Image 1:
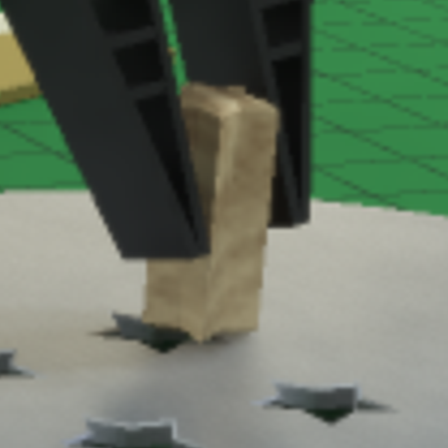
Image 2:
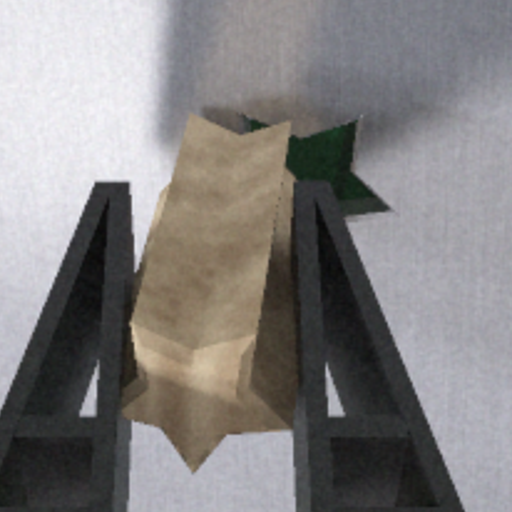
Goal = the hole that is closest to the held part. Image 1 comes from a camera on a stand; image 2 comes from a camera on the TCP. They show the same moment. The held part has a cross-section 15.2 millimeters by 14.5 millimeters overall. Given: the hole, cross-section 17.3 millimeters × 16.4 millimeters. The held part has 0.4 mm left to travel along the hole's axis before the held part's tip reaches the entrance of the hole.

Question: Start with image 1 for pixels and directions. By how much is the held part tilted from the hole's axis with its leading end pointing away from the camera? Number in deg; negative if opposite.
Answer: 2

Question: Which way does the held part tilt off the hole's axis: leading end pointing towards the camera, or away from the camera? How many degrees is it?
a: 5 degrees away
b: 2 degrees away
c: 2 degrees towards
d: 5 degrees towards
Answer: b

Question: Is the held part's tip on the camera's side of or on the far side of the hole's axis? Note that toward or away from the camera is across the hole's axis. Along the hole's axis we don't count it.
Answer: Far side

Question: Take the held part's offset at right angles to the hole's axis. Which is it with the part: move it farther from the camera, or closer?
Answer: Move it closer to the camera, 2.5 mm.

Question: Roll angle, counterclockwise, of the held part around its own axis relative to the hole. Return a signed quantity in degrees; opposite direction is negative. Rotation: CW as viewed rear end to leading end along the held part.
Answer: -3

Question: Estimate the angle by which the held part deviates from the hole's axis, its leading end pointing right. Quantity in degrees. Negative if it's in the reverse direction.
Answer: -1
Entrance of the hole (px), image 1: [157, 331]
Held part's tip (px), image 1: [198, 326]
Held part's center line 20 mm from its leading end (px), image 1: [211, 181]
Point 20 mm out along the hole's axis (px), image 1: [168, 185]
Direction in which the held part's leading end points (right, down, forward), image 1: [-0.06, 0.95, 0.29]
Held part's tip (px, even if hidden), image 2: [240, 170]
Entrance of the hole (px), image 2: [300, 185]
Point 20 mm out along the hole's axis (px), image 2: [278, 327]
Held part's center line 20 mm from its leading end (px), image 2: [212, 304]
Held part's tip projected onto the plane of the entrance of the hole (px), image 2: [241, 167]
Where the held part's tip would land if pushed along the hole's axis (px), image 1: [198, 329]

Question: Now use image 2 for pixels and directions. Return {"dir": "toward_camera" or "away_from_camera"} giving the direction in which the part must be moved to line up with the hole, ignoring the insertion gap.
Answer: {"dir": "away_from_camera"}

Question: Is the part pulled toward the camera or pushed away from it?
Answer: pulled
